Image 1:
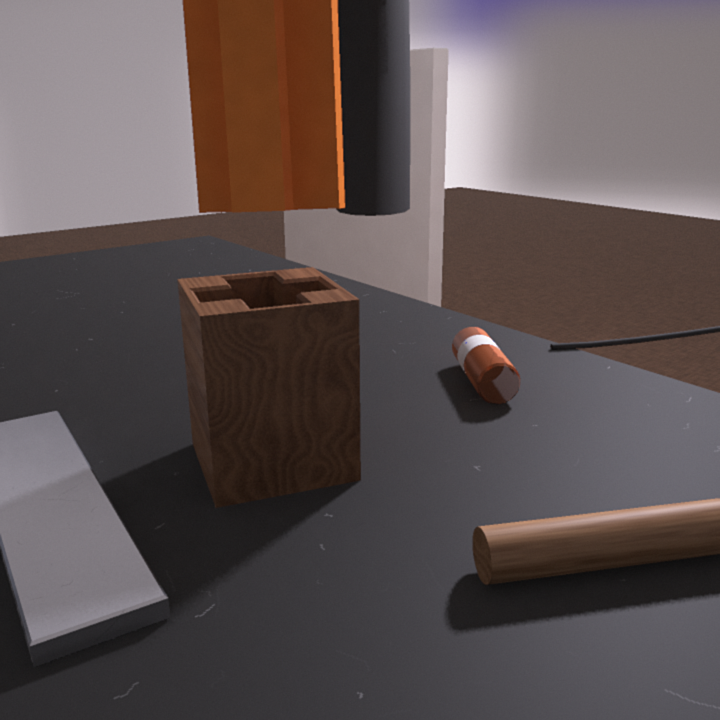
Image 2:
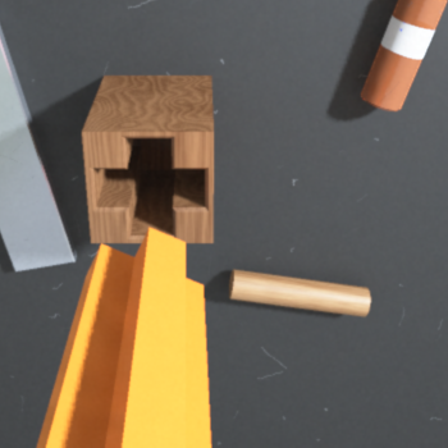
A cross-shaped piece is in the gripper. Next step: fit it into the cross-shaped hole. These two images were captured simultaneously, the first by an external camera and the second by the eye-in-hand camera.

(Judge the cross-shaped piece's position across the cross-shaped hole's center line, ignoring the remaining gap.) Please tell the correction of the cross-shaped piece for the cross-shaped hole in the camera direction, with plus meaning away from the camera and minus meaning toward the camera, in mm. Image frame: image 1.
+18.1 mm
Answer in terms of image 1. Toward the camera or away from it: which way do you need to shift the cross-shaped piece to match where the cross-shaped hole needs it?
Away
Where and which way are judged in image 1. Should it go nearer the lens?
No
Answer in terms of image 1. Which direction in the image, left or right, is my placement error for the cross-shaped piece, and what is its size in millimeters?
Right, 3.7 mm
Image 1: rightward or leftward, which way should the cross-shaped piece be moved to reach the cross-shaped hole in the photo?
leftward
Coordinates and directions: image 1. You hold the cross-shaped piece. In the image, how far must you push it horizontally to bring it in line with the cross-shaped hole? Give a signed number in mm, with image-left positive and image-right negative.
+3.7 mm
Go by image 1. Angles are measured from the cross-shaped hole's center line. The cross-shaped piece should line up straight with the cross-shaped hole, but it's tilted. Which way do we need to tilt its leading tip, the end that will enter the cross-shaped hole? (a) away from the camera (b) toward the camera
a
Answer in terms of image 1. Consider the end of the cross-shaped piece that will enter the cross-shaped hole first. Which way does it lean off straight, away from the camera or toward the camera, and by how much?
Toward the camera, 8°
